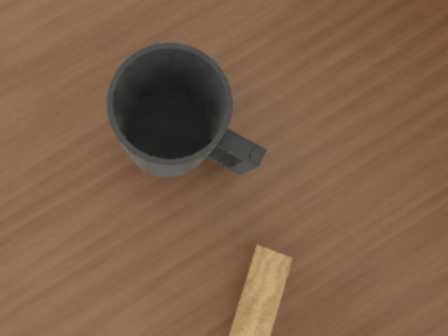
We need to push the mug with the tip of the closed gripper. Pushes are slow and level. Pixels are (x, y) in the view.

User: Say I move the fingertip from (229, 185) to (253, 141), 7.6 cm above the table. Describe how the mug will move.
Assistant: It slides, and turns counterclockwise by about 20° (seen from above).
